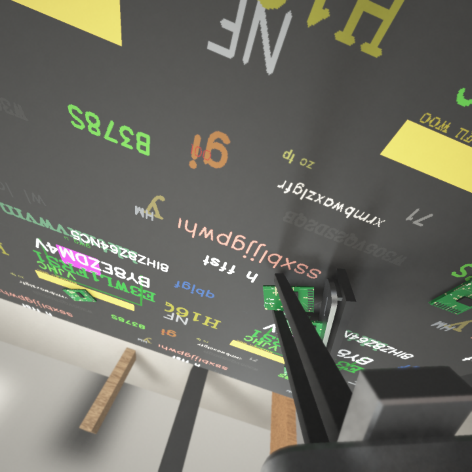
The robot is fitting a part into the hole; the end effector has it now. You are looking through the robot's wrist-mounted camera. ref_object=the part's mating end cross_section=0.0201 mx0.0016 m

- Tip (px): (313, 299)
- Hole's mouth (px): (325, 306)
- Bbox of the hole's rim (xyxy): [323, 296, 327, 316]
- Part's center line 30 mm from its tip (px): (268, 297)
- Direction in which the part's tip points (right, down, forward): [0.97, -0.04, -0.25]
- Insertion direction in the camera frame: [0.97, 0.00, -0.24]
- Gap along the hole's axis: 0.0078 m
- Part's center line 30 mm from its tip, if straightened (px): (268, 296)
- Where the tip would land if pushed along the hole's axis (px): (326, 300)
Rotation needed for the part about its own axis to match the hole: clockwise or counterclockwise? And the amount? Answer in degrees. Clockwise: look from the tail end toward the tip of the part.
Clockwise, 16°
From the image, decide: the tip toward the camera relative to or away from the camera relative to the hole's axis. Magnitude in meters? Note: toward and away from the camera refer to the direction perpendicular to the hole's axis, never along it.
Can't tell exactly from this view: probably between 0.0080 m toward and 0.0070 m away. A closer look or another angle would help.
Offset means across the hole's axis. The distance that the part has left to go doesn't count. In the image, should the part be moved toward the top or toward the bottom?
Bottom
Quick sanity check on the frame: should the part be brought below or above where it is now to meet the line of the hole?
Below
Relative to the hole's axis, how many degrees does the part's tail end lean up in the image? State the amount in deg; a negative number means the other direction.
-2
